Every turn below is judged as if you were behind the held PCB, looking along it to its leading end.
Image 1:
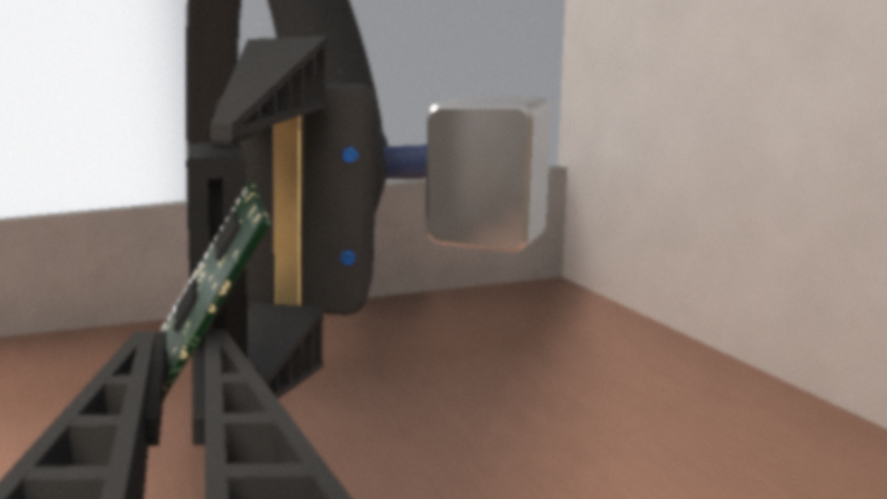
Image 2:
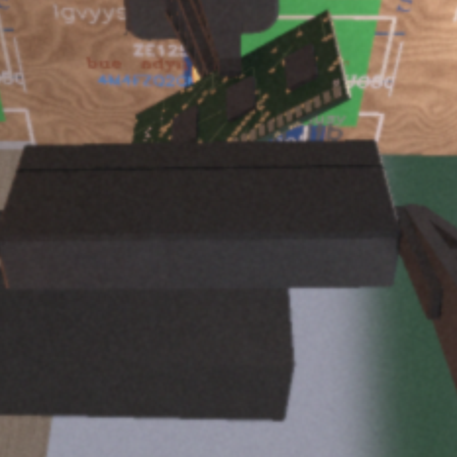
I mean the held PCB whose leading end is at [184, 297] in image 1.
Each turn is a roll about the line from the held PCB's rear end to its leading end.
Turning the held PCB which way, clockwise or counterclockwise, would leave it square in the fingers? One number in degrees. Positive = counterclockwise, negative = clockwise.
31
